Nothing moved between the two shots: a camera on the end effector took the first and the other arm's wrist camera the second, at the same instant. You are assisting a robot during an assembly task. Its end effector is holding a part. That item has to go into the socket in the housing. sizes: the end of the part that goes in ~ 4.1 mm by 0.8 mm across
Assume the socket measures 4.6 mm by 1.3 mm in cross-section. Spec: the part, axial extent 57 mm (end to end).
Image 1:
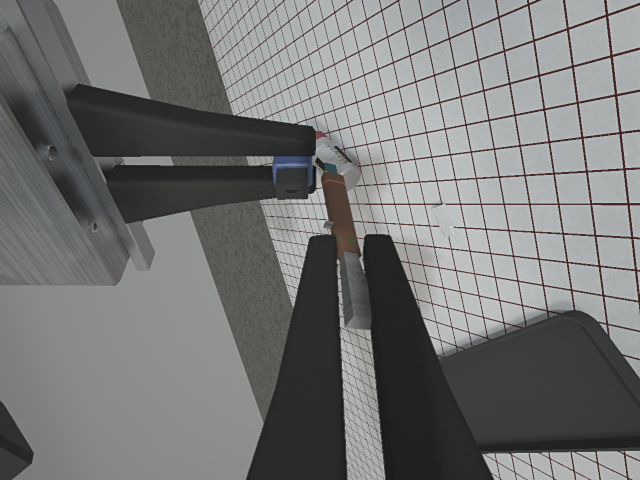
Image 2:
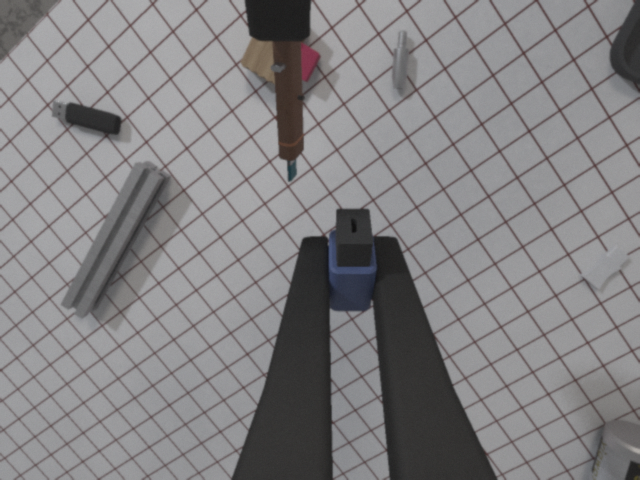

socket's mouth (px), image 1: (292, 191)
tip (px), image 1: (329, 164)
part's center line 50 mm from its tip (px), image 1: (356, 296)
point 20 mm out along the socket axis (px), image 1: (290, 234)
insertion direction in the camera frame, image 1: [-0.01, -0.74, 0.67]
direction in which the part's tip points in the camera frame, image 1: [-0.11, -0.74, 0.66]
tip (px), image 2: (292, 177)
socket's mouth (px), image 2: (354, 225)
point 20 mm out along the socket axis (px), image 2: (360, 151)
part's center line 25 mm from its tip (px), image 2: (288, 71)
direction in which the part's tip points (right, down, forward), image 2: [0.00, 0.75, 0.66]
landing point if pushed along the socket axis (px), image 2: (293, 188)
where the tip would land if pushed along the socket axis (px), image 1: (329, 158)
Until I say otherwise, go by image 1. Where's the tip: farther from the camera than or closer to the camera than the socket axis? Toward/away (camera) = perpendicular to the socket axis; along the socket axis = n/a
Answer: closer
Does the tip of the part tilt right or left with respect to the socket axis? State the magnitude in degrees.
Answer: left, 6°
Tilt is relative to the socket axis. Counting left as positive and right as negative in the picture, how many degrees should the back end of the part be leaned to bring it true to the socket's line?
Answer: 6°
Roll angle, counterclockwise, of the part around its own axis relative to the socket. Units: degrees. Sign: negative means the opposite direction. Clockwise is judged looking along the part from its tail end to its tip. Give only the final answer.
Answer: -22
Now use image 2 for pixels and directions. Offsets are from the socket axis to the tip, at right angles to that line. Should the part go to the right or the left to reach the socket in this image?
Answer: The right
